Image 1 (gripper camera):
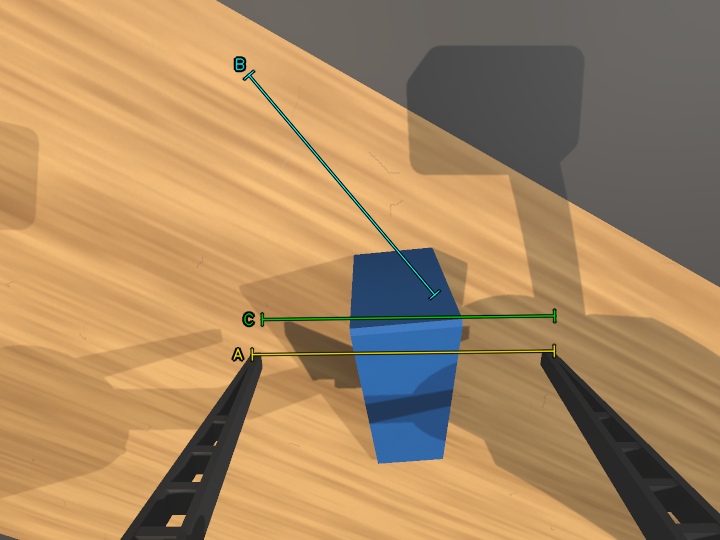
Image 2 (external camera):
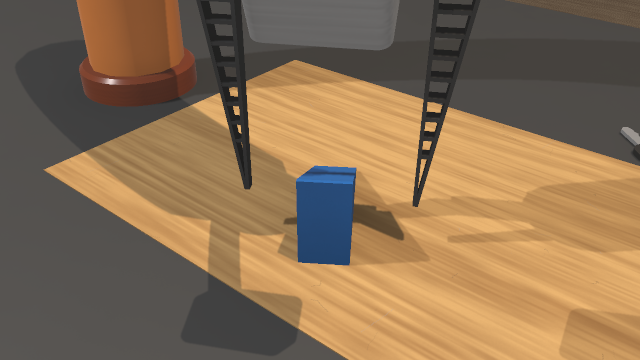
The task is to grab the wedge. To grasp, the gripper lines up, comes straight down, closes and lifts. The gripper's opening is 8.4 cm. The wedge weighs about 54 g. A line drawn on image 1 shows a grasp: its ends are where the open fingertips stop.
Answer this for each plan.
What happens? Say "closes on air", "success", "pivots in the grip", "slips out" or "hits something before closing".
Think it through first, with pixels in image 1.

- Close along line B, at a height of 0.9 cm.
Open fingertips: (249, 75) and (434, 294)
Way in: a finger hits the wedge at (458, 351).
Answer: hits something before closing
